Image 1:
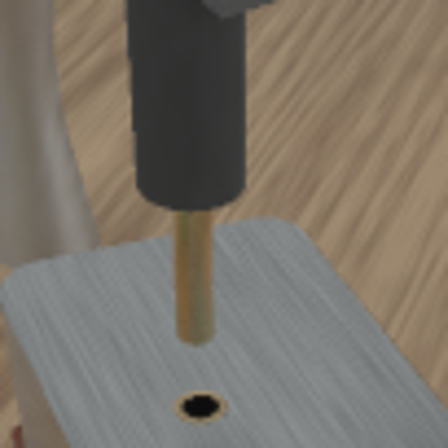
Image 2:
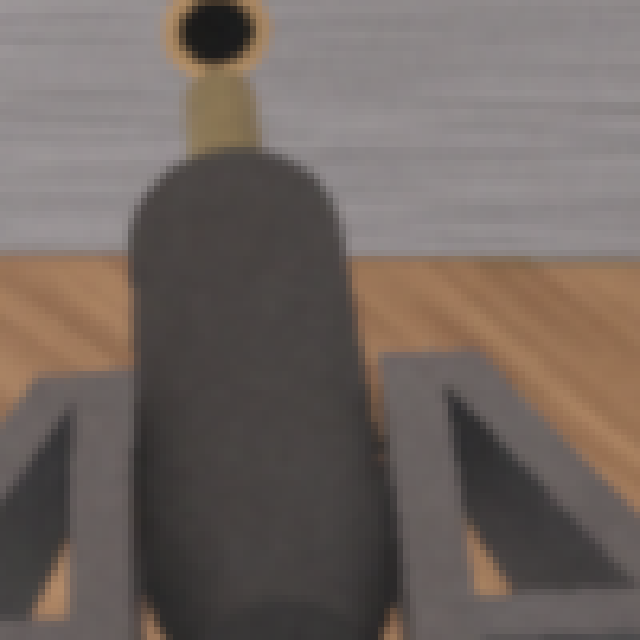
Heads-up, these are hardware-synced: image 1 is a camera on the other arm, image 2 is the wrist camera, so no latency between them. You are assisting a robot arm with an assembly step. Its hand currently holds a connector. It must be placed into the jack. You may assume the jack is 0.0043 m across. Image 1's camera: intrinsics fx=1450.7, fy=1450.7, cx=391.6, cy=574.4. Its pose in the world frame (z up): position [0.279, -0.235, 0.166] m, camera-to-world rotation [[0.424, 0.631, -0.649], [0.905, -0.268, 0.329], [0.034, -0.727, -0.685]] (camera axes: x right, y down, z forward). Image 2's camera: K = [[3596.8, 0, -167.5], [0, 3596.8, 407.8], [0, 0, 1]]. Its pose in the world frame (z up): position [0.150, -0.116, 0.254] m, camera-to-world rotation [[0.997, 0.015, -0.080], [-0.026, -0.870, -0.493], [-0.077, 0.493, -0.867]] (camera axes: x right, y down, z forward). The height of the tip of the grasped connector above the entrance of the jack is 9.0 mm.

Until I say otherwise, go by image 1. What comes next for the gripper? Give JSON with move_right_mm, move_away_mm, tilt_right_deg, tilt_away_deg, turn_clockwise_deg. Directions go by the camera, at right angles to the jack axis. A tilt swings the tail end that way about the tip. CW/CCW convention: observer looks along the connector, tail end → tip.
{"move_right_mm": 0.0, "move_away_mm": 0.0, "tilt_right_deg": -2, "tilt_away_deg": 1, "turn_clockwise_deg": 0}
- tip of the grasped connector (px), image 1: [195, 338]
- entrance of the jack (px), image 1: [200, 407]
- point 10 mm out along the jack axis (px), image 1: [195, 330]
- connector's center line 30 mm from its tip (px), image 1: [187, 64]
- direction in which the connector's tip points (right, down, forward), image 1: [-0.07, 0.72, 0.69]
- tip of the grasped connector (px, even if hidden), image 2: [219, 99]
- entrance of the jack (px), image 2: [216, 31]
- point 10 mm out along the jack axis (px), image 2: [219, 107]
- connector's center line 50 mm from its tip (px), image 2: [272, 583]
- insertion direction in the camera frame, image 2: [0.08, -0.49, 0.87]
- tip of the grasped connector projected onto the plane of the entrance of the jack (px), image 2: [216, 31]
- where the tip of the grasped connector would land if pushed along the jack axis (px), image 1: [200, 407]
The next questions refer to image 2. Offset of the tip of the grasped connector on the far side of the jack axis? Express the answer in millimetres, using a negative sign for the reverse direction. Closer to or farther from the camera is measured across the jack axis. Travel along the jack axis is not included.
0.0
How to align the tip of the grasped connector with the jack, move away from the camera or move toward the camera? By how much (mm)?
0.0 mm
